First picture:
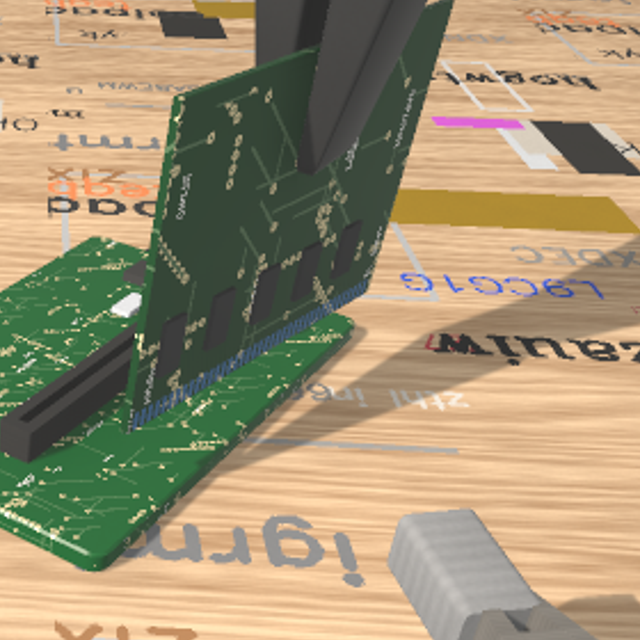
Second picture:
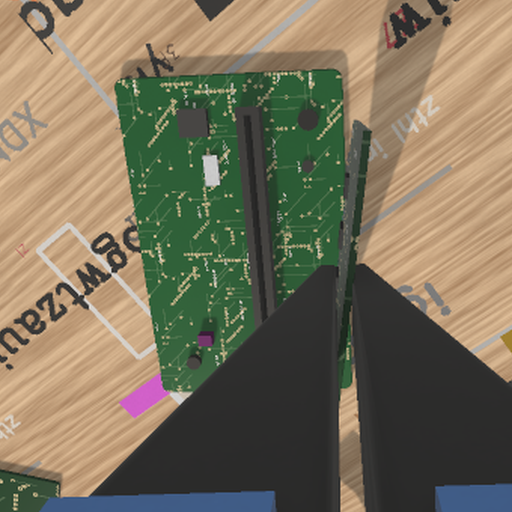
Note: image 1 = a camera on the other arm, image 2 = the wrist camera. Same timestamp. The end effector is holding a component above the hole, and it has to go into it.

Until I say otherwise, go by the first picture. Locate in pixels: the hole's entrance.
(133, 339)

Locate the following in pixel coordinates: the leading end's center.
(255, 355)

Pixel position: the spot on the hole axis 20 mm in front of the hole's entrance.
(146, 251)

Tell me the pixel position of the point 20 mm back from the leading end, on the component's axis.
(277, 261)

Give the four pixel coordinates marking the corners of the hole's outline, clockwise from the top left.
(21, 416), (217, 273), (226, 276), (31, 420)

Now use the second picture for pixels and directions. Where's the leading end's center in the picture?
(341, 253)

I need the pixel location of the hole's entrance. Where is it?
(258, 244)

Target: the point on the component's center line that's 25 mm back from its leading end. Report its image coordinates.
(342, 277)

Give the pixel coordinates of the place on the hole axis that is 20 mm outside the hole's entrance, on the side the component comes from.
(247, 261)

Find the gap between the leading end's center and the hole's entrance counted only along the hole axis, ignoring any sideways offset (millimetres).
7.2

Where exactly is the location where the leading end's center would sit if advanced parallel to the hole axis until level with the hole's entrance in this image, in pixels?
(341, 247)

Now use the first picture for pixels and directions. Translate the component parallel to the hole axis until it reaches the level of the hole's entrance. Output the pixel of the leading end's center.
(248, 387)

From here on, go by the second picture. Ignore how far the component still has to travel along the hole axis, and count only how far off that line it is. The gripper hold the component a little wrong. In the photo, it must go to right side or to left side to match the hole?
Left side

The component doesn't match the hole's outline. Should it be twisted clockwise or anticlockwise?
anticlockwise

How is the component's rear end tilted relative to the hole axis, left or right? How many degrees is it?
1° right

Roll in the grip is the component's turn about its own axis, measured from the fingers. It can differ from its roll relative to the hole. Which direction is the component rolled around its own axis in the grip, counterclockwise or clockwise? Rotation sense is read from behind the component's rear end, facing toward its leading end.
clockwise
